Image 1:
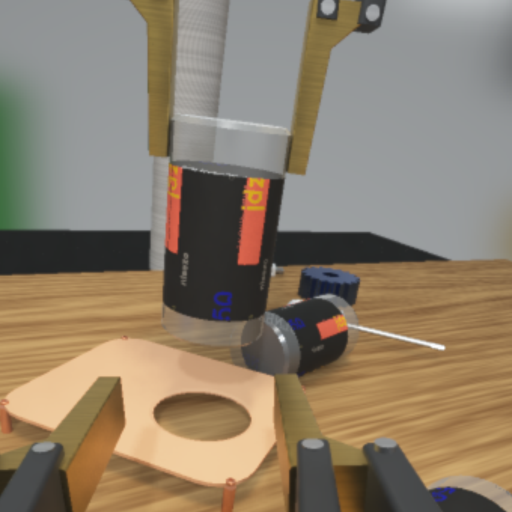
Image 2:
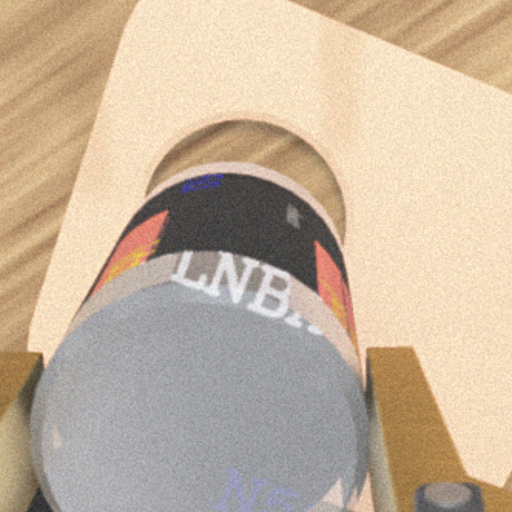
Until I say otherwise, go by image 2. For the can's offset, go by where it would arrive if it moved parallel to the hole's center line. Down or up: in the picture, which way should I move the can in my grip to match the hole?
down
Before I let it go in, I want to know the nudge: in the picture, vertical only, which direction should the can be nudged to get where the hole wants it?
Down
